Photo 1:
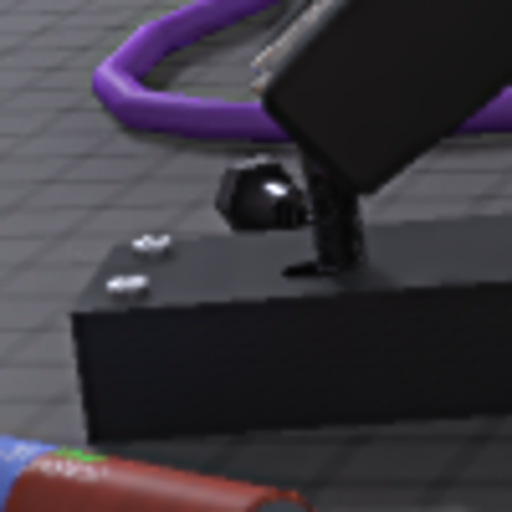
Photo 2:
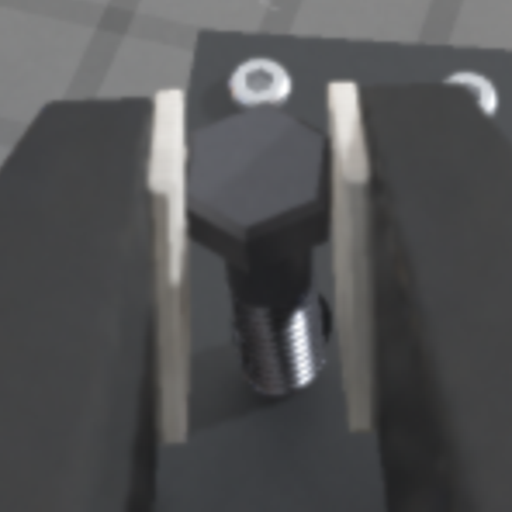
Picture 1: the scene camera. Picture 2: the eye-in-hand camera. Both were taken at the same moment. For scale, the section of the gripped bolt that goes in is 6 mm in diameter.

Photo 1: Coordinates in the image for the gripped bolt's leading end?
[342, 264]

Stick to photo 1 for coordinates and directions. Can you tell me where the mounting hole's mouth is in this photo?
[314, 269]

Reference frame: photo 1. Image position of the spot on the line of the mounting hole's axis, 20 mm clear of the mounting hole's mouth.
[292, 90]

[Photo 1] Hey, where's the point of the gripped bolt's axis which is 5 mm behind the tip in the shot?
[335, 220]

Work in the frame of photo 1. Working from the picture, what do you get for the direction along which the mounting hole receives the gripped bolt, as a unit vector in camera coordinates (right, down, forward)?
[0.11, 0.95, 0.29]

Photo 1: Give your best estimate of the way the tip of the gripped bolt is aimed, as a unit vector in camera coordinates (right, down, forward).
[0.13, 0.94, 0.33]

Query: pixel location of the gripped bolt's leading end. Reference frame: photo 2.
[282, 360]

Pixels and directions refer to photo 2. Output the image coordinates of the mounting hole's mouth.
[281, 323]

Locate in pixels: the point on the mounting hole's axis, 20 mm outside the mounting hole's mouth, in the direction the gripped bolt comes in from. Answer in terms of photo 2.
[269, 157]

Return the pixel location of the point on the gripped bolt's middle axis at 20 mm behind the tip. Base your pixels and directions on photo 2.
[259, 189]

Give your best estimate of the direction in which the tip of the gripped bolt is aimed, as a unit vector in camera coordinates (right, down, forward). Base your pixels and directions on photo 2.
[0.03, 0.73, 0.68]

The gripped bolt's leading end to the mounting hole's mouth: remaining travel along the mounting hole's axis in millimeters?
0.3 mm

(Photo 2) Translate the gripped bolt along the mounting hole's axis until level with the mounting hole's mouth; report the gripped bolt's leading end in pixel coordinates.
[282, 362]

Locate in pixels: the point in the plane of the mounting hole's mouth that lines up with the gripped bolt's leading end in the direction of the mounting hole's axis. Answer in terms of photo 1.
[342, 266]

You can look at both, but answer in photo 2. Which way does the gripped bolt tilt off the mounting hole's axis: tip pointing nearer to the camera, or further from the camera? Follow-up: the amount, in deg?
Nearer, 1 degree

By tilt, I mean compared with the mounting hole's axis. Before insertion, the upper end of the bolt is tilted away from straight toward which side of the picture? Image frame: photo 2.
Left

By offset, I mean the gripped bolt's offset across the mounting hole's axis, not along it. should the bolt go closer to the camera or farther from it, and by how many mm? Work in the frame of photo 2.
farther from the camera, 3.0 mm

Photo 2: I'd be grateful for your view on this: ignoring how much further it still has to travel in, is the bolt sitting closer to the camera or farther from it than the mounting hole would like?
closer
